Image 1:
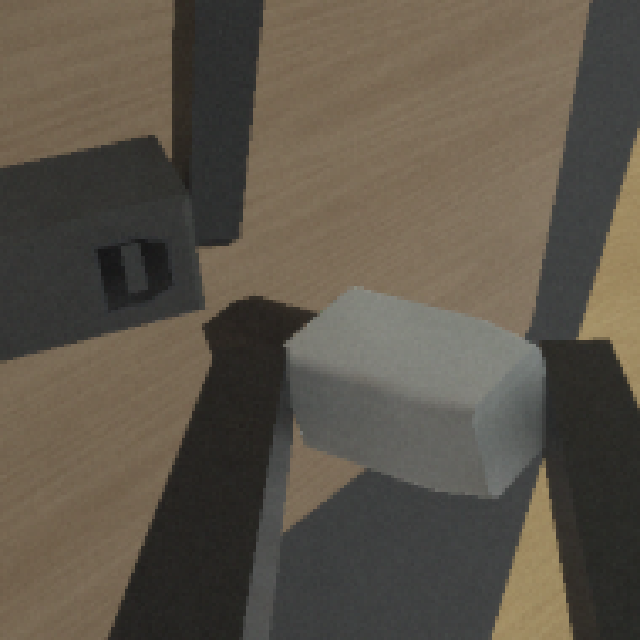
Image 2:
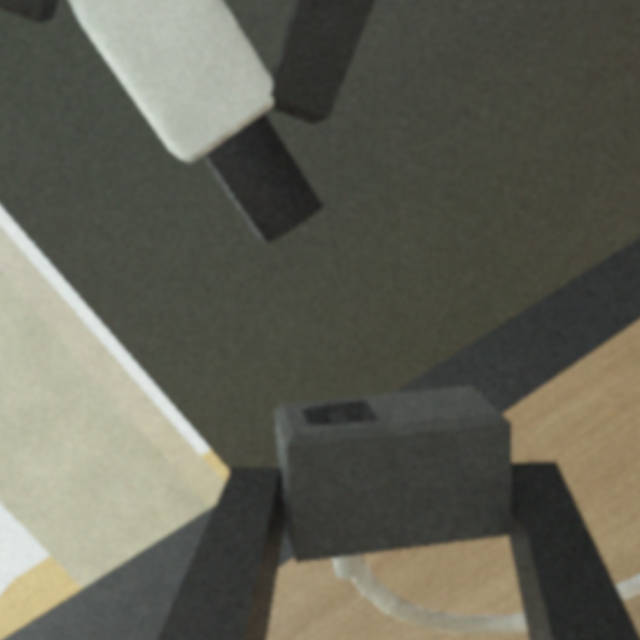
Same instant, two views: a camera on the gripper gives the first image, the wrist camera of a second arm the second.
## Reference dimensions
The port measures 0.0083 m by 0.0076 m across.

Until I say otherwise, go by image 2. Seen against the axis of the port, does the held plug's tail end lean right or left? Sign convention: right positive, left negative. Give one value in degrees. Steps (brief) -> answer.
Tip at (288, 221)
20 mm back along its center line: (180, 57)
If it were straight, that would be at (273, 26)
The difference has a component of 93.0 px left
At about 9.79 px/mm, that's 93.0 / 9.79 = 9.5 mm
Its tail end leans asin(9.5 / 20) = 28° that way, so its tip points right
Answer: -28
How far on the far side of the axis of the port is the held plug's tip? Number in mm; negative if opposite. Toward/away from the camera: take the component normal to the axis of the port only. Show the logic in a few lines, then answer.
Image 2: tip at (288, 221), port at (338, 413)
Image 1: tip at (236, 338), port at (136, 271)
Let g be the gap along the axis, d the offset away from image 2's camera, and s the offset to the right in image 2
s ≈ -4.2 mm
In image 2 it looks 21.7 mm out along the axis: 0.96 g + 0.28 d = 21.7
In image 1 it looks 9.9 mm out along the axis: 0.55 g + 0.79 d - 0.27 s = 9.9
Solving: g = 24.3 mm, d = -5.8 mm
Answer: -5.8
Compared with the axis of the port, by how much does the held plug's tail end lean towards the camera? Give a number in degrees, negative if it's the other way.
+13
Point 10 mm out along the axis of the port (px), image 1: (159, 319)
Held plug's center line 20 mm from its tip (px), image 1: (395, 385)
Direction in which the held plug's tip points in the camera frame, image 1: [-0.80, -0.21, 0.56]
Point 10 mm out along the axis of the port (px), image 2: (332, 335)
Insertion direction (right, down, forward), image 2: [0.04, 0.95, 0.32]
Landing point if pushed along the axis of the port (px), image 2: (304, 430)
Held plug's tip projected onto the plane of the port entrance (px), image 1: (171, 219)
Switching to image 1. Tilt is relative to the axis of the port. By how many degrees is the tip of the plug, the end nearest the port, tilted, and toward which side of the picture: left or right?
31° to the left
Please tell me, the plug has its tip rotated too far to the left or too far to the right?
Too far to the left.
